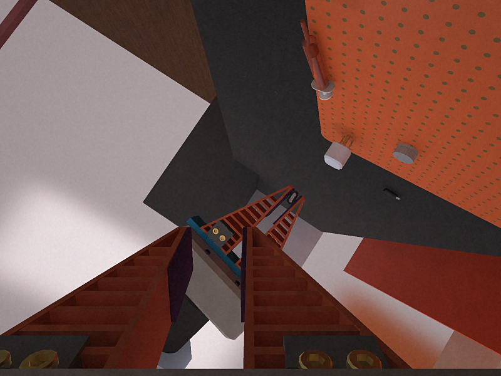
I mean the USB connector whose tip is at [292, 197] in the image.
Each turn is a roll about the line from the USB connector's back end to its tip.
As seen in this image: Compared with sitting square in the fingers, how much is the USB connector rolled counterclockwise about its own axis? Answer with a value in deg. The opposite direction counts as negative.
12.0
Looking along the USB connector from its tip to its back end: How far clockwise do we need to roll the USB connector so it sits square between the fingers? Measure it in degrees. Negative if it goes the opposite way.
12.0
